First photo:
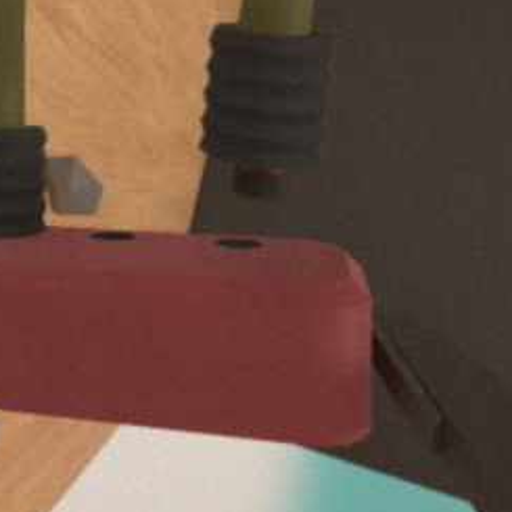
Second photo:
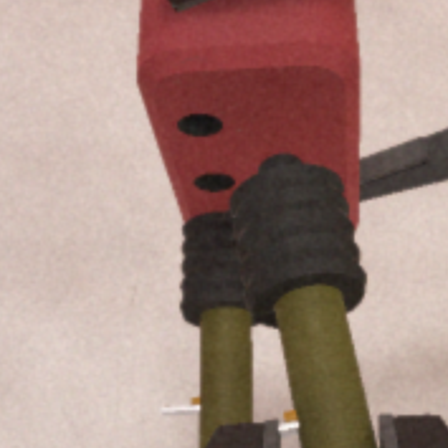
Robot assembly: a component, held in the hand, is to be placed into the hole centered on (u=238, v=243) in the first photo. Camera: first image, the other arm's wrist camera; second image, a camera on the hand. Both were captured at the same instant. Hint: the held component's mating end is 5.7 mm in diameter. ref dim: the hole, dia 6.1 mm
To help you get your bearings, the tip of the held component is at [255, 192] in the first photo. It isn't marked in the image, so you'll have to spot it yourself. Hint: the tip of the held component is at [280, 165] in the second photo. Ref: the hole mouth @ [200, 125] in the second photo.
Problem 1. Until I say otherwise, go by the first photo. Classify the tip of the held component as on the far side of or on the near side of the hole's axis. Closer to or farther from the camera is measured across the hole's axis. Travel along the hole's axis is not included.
near side

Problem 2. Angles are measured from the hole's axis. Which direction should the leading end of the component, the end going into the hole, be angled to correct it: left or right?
right

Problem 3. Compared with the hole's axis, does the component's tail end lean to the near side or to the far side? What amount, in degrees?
9° to the near side

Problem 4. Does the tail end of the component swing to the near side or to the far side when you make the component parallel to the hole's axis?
far side

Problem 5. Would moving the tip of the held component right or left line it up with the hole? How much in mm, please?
2.1 mm left

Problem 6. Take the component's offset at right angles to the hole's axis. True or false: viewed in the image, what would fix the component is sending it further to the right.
False
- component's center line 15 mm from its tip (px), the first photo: [269, 65]
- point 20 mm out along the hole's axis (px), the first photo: [238, 88]
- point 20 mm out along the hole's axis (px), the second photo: [197, 267]
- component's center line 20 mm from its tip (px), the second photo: [310, 309]
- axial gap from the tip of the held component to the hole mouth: 8.1 mm
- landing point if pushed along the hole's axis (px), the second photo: [278, 110]
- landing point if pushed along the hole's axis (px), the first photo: [255, 261]
